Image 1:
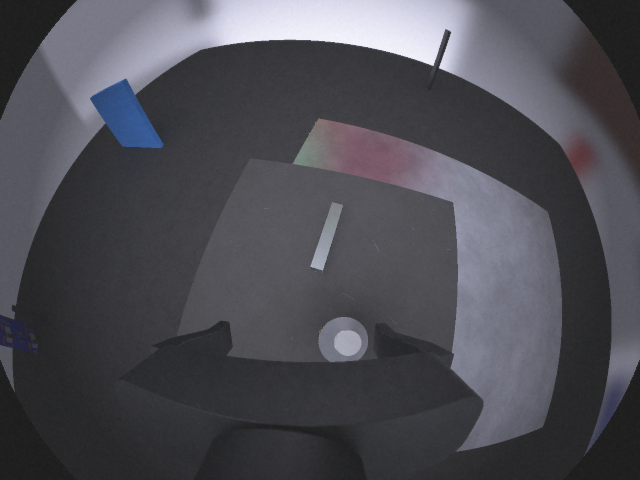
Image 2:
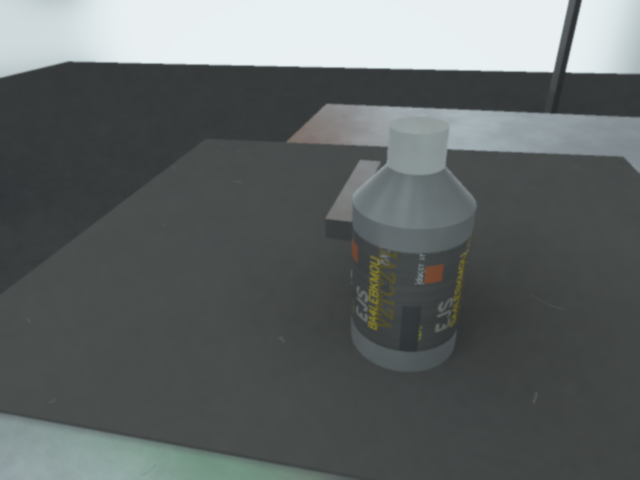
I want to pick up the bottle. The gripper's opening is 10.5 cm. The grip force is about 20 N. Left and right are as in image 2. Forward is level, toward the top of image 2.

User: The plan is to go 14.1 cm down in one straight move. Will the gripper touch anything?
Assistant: Yes.
